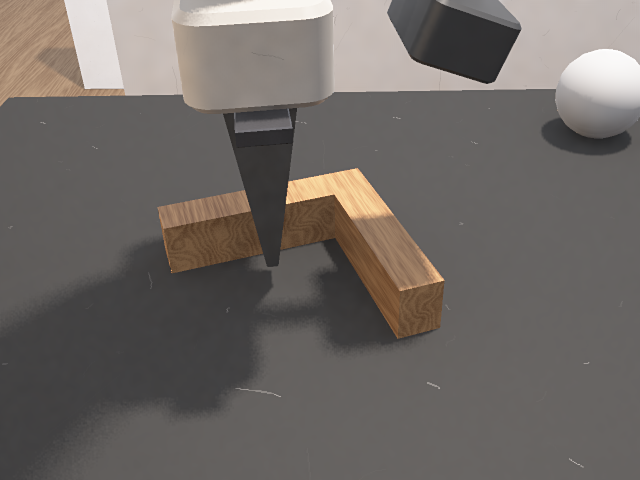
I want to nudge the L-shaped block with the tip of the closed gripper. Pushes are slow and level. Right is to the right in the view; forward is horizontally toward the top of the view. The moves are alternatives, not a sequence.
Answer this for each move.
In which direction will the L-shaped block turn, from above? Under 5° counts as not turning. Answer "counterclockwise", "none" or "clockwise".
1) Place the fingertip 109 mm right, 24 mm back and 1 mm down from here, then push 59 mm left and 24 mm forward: clockwise
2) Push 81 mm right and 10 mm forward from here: counterclockwise
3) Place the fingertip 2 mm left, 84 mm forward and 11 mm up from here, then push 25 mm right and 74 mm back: none
